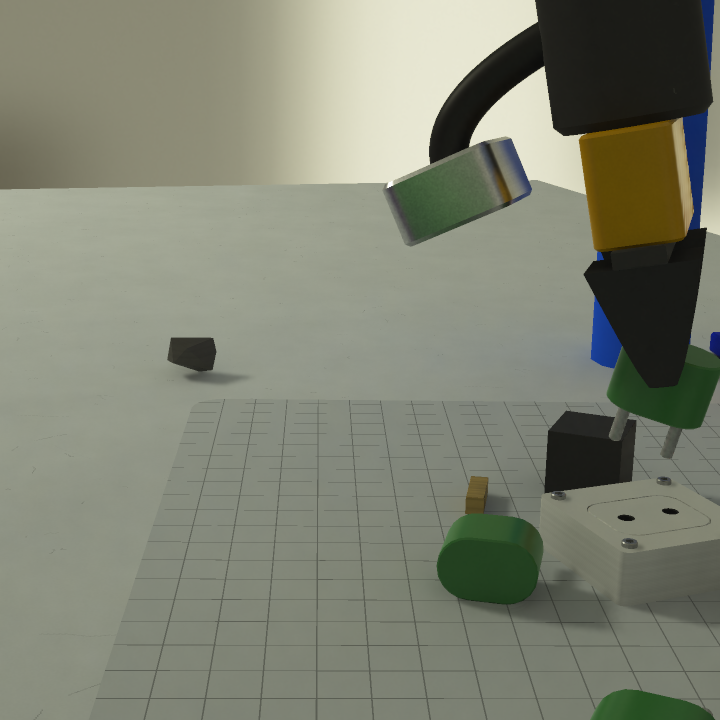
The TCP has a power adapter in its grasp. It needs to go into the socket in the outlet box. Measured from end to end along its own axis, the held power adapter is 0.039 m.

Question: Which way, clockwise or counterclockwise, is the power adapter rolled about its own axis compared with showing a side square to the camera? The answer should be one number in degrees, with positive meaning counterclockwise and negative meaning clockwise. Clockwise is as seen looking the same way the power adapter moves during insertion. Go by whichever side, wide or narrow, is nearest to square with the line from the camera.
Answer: 2

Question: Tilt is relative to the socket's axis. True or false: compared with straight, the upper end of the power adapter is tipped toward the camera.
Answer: True

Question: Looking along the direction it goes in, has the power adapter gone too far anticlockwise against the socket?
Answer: No

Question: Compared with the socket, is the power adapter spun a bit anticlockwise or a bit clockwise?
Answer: clockwise
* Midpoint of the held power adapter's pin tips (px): (639, 447)
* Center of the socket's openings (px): (648, 514)
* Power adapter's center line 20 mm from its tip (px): (657, 397)
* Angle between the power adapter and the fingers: 26°
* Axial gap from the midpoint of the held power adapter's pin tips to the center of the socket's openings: 26.5 mm
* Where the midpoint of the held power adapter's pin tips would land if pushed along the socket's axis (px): (634, 516)
